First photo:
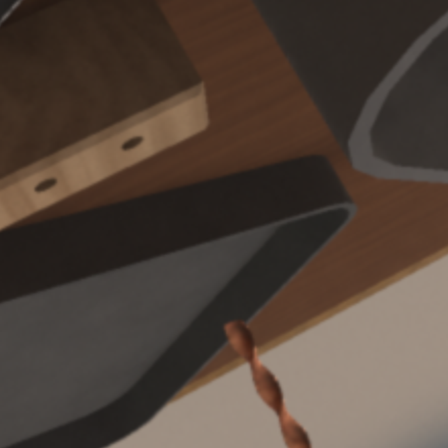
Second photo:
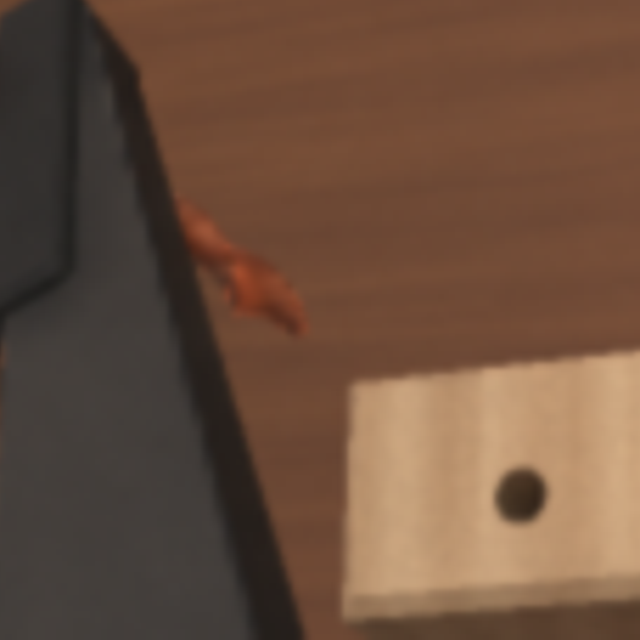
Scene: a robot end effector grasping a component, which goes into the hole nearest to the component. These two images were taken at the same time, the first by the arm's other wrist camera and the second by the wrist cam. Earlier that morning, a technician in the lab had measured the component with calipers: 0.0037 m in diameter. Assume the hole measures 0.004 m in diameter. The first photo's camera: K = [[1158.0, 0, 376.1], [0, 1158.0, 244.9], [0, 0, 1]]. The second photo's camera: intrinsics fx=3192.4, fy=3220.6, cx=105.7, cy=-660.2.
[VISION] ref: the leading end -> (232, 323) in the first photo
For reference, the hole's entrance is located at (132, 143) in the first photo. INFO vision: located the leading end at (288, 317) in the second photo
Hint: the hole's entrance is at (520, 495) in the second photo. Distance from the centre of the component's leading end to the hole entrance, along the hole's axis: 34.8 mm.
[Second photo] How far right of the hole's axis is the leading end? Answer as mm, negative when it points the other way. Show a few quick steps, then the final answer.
Leading end at (288, 317), hole at (520, 495)
Gap along the axis ≈ 34.8 mm
Pushed straight in, it lands at (520, 495)
Its miss has a component of 0.2 px left
Scale that way ≈ 13.45 px/mm
Offset = 0.2 / 13.45 = 0.0 mm
Final answer: 0.0

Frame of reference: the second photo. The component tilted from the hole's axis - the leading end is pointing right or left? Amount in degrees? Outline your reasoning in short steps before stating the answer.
Leading end at (288, 317)
10 mm back along its center line: (211, 257)
If it were straight, that would be at (210, 258)
The difference has a component of 0.8 px right
At about 15.03 px/mm, that's 0.8 / 15.03 = 0.1 mm
Its tail end leans asin(0.1 / 10) = 1° that way, so its leading end points left
Final answer: left, 1°

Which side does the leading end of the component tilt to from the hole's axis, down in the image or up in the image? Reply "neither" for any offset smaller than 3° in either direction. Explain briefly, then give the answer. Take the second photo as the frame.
Leading end at (288, 317)
10 mm back along its center line: (211, 257)
If it were straight, that would be at (210, 258)
The difference has a component of 0.6 px up in the image
At about 15.96 px/mm, that's 0.6 / 15.96 = 0.0 mm
Its tail end leans asin(0.0 / 10) = 0° that way
Final answer: neither
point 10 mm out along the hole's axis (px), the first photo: (160, 193)
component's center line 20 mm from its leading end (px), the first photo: (293, 434)
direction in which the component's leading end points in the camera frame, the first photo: [-0.50, -0.84, 0.21]
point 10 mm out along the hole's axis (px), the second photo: (459, 448)
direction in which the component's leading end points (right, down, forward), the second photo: [0.50, 0.56, 0.66]
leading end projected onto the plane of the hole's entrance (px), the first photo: (132, 143)
